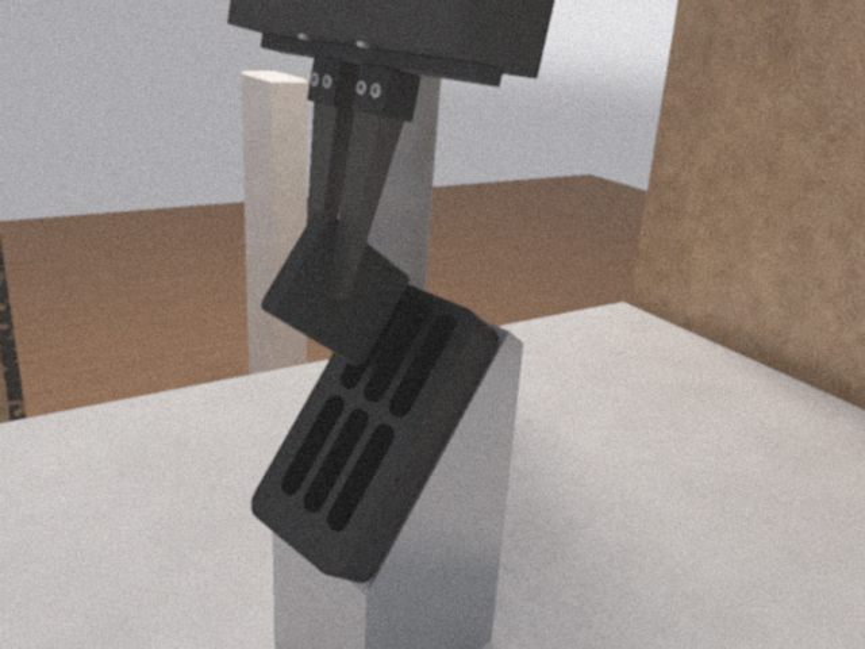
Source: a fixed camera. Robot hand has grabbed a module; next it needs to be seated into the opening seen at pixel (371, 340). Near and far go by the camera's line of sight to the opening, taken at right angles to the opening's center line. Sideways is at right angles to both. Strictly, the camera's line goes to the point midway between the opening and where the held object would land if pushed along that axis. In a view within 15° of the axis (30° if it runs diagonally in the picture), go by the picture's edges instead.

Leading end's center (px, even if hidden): (379, 318)
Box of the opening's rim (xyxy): [339, 292, 403, 389]
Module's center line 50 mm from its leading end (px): (304, 266)
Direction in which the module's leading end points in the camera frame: [0.53, 0.40, 0.75]
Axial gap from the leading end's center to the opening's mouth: 2.9 mm
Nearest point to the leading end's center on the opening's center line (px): (367, 337)
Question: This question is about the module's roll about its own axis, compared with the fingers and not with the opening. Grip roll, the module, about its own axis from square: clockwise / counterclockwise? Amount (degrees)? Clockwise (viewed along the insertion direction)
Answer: 0 degrees
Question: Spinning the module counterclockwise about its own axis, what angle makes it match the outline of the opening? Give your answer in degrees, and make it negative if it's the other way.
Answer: 0
